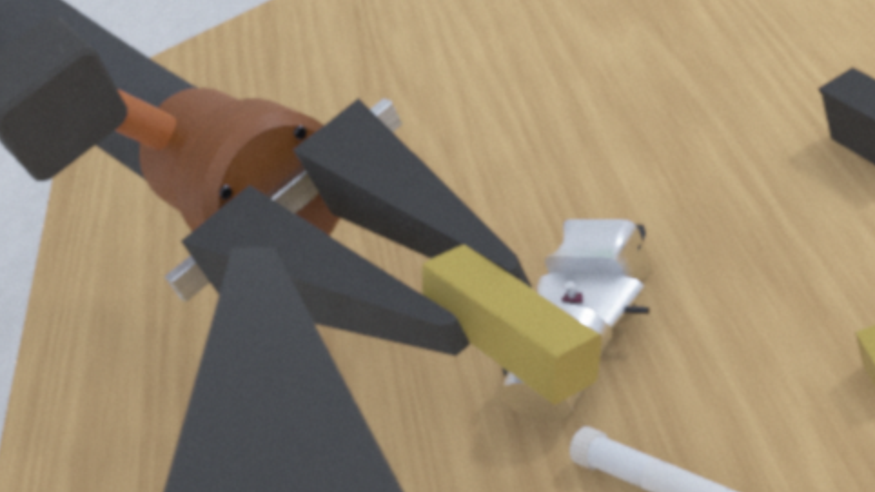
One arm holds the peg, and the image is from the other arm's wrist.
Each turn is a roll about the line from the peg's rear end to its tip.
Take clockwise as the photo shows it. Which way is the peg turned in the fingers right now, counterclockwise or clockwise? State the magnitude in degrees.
Clockwise, 21°
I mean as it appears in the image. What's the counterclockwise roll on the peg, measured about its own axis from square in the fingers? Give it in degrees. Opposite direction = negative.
-21
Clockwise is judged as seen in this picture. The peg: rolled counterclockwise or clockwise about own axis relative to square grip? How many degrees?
Clockwise, 21°
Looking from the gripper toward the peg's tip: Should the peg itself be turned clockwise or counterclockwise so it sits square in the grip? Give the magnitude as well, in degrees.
Clockwise, 21°
